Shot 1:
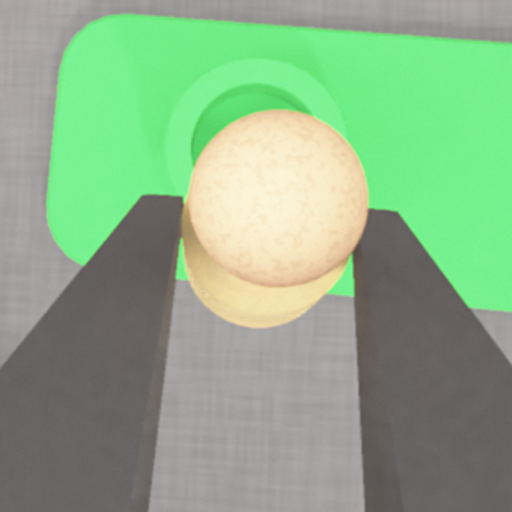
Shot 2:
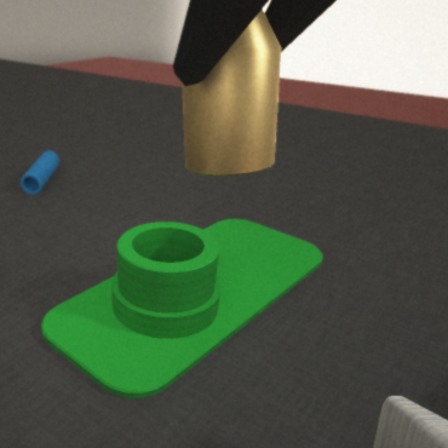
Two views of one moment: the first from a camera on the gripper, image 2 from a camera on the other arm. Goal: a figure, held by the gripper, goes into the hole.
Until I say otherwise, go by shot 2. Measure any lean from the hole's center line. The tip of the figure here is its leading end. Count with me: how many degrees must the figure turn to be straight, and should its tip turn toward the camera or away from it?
5 degrees, away from the camera.

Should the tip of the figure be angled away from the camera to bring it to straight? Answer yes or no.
yes

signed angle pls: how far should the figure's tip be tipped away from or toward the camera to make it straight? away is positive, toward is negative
+5°

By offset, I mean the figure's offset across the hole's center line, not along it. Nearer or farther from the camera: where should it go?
farther

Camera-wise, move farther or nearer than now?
Farther

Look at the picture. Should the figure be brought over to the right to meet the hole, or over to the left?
left

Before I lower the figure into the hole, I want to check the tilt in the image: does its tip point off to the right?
Yes

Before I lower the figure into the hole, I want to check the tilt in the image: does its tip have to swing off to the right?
No
